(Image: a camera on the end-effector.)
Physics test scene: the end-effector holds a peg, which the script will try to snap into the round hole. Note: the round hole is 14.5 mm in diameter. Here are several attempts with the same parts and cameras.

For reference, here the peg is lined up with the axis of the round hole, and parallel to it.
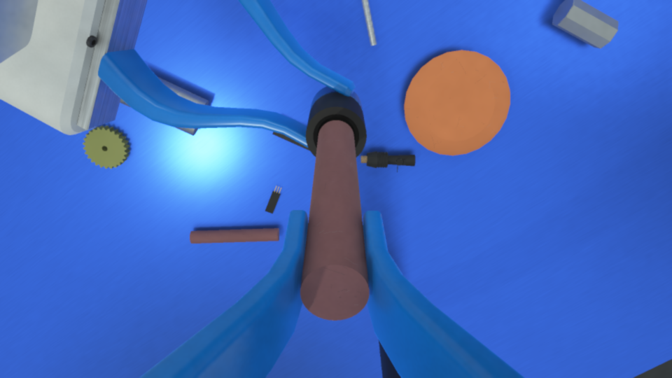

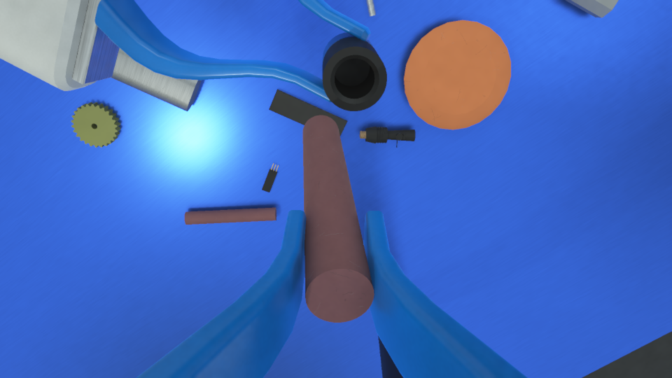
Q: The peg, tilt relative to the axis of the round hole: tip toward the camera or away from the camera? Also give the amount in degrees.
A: Toward, 1°
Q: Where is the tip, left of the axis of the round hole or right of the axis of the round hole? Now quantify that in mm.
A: Left, 14.4 mm
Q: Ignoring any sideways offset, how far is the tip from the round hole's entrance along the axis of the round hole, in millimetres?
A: Unclear from nearly end-on: roughly 0 to 6 mm. A look from the side would settle it.

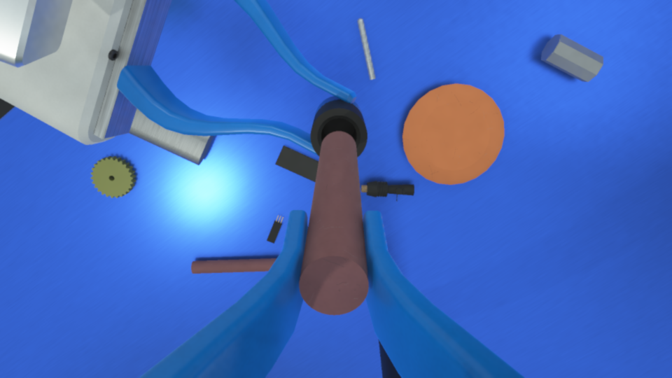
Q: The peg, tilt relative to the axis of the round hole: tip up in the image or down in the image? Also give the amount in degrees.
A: Up, 3°
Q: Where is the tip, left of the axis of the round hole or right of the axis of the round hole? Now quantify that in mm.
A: Left, 0.1 mm
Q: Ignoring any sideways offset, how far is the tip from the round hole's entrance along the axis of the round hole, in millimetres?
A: Unclear from nearly end-on: roughly 0 to 19 mm. A look from the side would settle it.

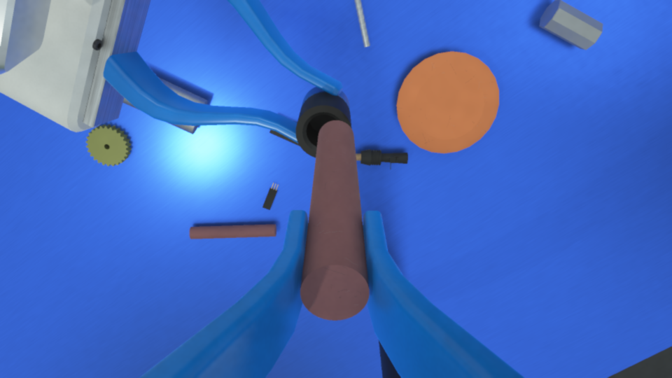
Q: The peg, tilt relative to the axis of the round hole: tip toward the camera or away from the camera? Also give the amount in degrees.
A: 0°
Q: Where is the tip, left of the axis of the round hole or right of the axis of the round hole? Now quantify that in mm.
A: Right, 4.9 mm
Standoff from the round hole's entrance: 15.3 mm

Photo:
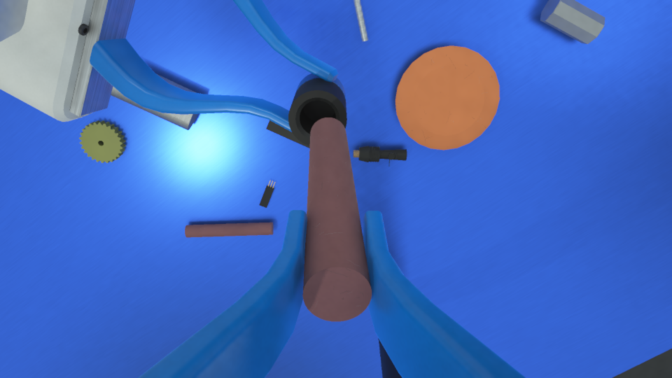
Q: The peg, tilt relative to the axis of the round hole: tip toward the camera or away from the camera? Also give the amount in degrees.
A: Toward, 1°
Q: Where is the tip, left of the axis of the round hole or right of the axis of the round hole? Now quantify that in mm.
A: Right, 4.6 mm
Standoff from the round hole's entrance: 10.4 mm

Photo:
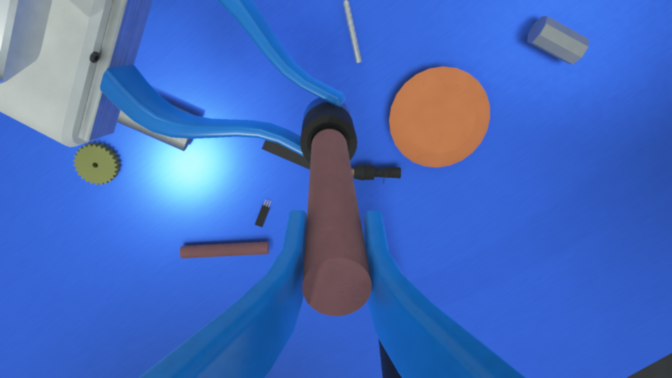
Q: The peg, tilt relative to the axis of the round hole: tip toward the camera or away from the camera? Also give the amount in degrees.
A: Away, 1°
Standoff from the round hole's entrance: 11.4 mm

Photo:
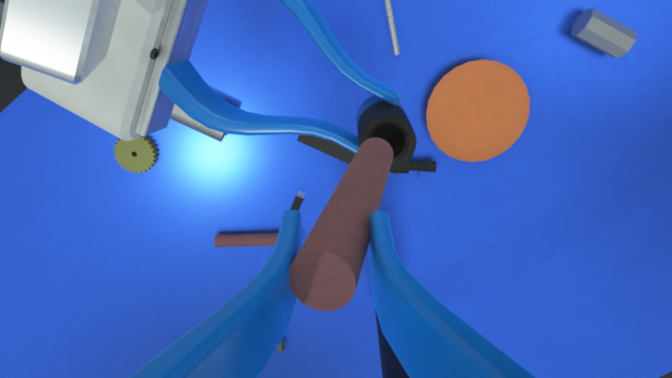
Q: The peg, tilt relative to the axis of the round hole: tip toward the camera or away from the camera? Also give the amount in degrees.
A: Away, 7°
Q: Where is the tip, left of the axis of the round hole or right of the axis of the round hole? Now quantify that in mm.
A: Left, 5.5 mm
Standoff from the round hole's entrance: 12.4 mm
